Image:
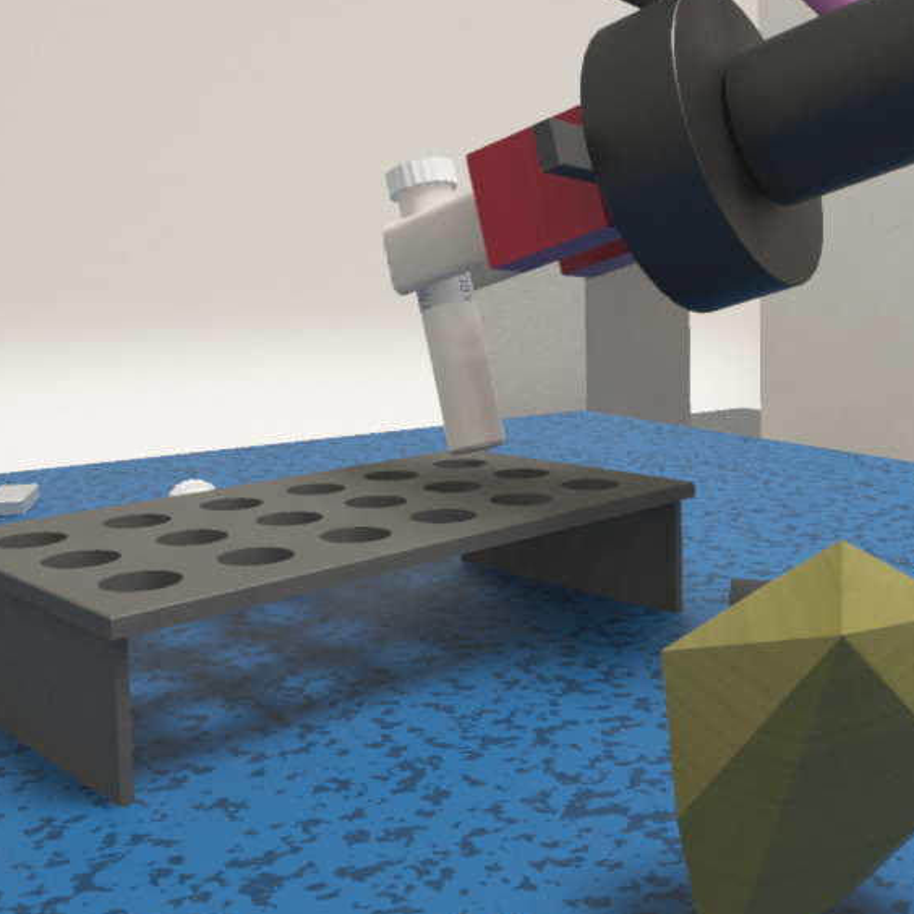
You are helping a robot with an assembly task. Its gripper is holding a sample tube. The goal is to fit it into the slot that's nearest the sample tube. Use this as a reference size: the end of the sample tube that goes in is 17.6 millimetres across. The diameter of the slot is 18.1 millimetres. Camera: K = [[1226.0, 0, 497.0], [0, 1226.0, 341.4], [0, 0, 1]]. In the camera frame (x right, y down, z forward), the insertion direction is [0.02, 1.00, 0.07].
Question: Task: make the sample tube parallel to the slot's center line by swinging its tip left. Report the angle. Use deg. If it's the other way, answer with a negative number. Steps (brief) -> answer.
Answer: Tip at (478, 449)
50 mm back along its center line: (444, 291)
If it were straight, that would be at (474, 284)
The difference has a component of 29.7 px left
At about 3.27 px/mm, that's 29.7 / 3.27 = 9.1 mm
Its tail end leans asin(9.1 / 50) = 10° that way, so its tip points right
Answer: 10
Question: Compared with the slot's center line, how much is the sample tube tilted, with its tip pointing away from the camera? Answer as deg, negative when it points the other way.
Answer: -13
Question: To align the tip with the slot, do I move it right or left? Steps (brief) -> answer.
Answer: Tip at (478, 449), slot at (452, 486)
Gap along the axis ≈ 10.4 mm
Pushed straight in, it lands at (478, 483)
Its miss has a component of 26.4 px right
Scale that way ≈ 3.31 px/mm
Offset = 26.4 / 3.31 = 8.0 mm
Answer: left
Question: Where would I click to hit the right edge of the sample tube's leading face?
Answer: (503, 444)
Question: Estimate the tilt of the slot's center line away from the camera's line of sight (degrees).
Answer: 79
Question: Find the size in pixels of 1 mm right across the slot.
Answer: 3.3
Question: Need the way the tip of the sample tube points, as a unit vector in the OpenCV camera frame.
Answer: [0.21, 0.97, -0.15]
